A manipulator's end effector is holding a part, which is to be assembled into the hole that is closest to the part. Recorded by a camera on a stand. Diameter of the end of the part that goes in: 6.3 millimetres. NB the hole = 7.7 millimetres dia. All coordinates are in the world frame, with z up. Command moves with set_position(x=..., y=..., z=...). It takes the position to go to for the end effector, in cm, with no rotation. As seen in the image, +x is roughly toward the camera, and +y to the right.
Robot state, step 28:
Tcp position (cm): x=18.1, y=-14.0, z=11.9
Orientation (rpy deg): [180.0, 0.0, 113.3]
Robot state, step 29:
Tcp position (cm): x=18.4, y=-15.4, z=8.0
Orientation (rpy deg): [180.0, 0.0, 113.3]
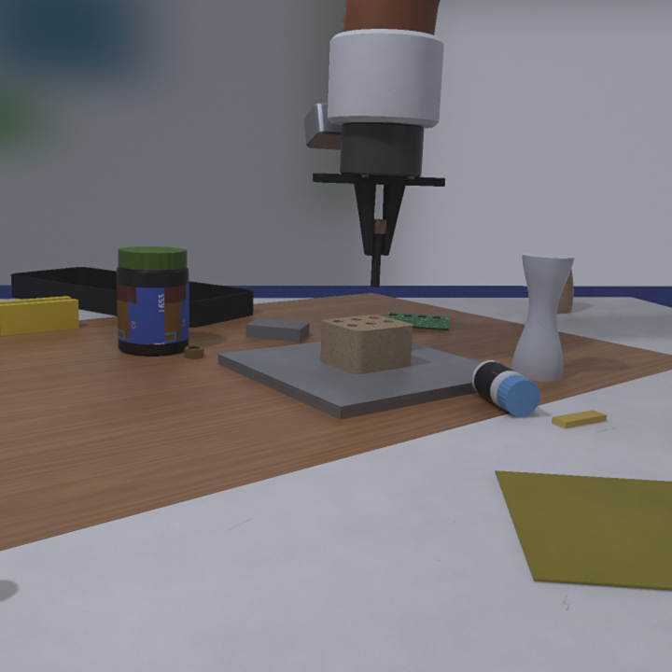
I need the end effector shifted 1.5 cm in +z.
set_position(x=18.4, y=-15.4, z=9.5)

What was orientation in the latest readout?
[180.0, 0.0, 113.3]
